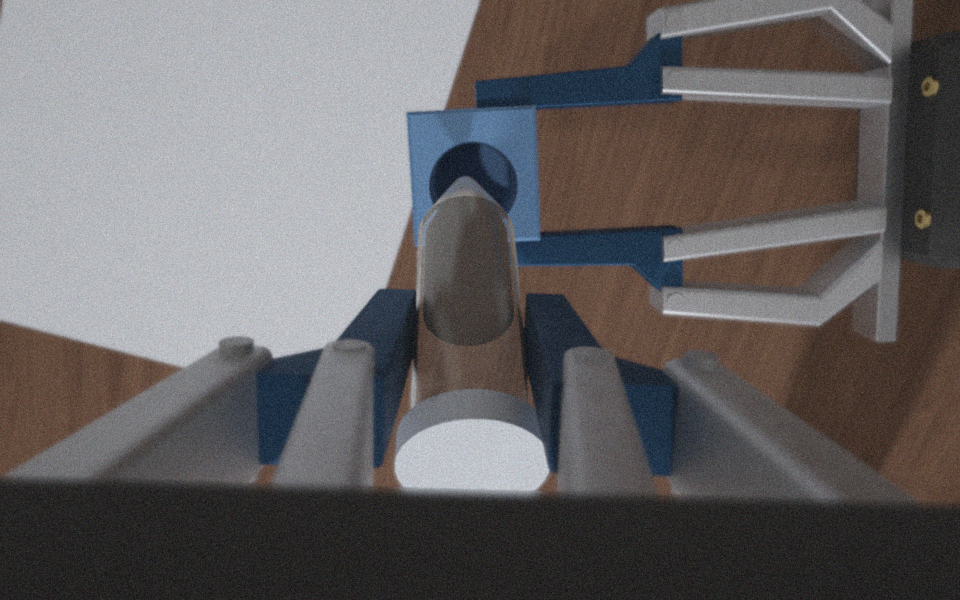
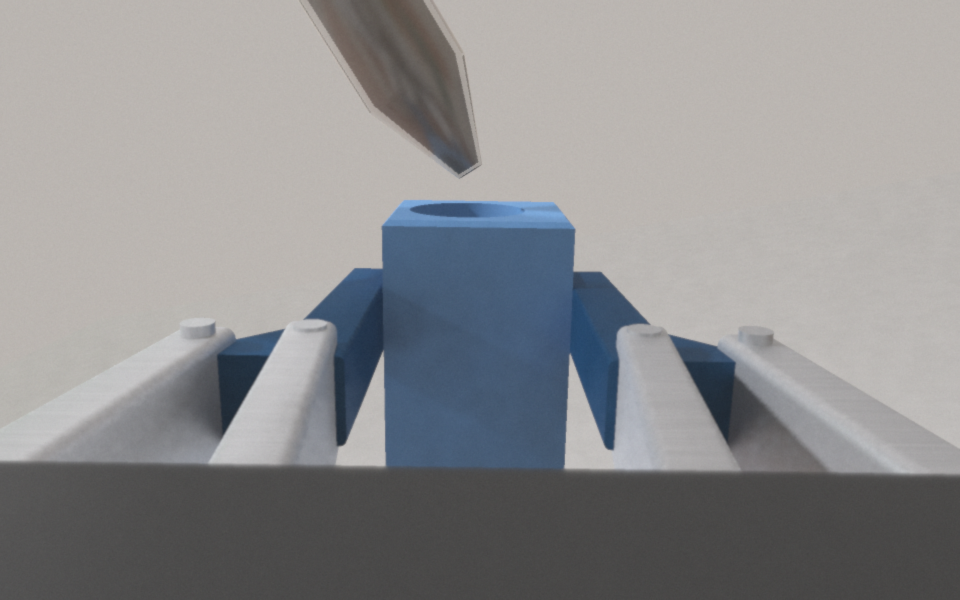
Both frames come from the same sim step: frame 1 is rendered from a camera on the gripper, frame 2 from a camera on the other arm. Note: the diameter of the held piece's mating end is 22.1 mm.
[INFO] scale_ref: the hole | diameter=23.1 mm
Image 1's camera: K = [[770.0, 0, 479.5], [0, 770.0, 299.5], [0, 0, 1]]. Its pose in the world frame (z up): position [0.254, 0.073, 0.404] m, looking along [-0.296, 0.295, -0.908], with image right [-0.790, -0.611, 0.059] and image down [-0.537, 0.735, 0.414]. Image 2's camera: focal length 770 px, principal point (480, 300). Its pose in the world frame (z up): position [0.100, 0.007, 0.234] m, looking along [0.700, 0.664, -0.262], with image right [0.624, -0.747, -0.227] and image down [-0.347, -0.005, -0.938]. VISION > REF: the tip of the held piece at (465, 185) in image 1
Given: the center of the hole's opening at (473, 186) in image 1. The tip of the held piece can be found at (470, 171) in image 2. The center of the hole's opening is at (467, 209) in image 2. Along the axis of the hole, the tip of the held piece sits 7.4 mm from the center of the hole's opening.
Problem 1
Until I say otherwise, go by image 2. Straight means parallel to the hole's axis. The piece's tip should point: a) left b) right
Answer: a
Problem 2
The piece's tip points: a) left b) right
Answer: b
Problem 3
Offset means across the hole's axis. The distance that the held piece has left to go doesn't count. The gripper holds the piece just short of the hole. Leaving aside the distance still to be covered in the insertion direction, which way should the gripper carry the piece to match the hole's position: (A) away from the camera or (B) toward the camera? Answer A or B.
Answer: B
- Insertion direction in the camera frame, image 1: [-0.02, -0.18, 0.98]
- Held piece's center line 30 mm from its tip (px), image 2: (388, 37)
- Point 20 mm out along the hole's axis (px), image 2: (468, 106)
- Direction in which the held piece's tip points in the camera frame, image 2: [0.53, 0.83, 0.19]
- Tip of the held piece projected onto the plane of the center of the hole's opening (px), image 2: (470, 208)
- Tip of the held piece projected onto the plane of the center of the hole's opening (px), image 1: (465, 184)
